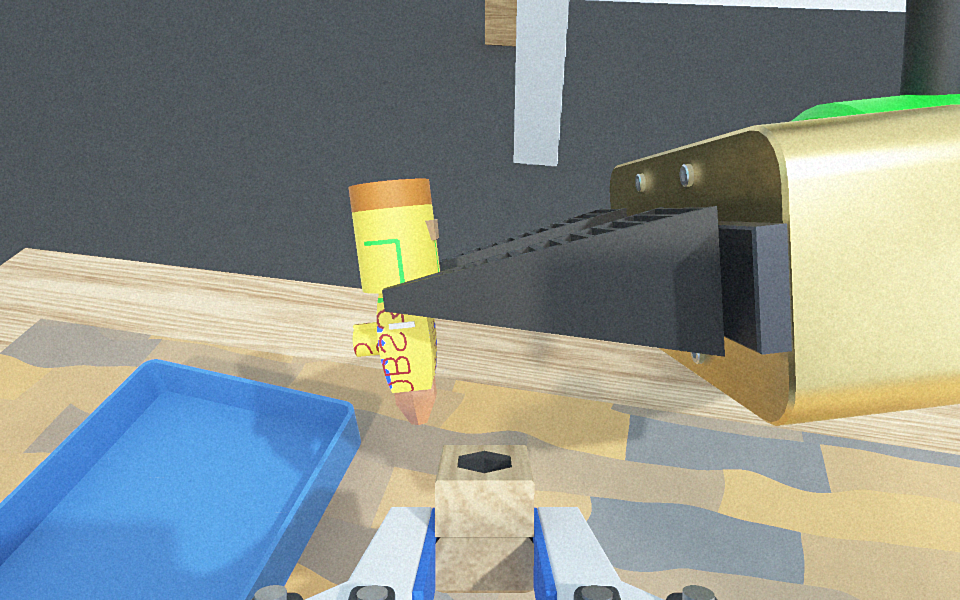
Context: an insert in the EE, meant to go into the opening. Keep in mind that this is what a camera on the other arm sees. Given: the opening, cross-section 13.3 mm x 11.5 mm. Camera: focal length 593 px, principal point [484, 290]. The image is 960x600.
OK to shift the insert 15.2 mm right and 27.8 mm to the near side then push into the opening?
Not yet. Tilt the insert's tail end 6 degrees right and 3 degrees to the far side, pivoting on its tip. Then make that move, and push it straight in.
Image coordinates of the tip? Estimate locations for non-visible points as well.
[419, 421]
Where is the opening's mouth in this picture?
[484, 461]
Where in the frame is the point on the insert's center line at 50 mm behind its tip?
[395, 229]
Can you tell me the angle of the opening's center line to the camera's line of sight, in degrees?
69 degrees
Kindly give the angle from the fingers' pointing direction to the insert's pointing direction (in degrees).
90 degrees
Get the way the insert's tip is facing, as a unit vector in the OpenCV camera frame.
[0.11, 0.99, 0.14]
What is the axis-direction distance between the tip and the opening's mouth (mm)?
0.4 mm
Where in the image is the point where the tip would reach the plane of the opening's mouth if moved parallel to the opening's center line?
[419, 423]
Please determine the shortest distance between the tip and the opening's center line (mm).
31.7 mm
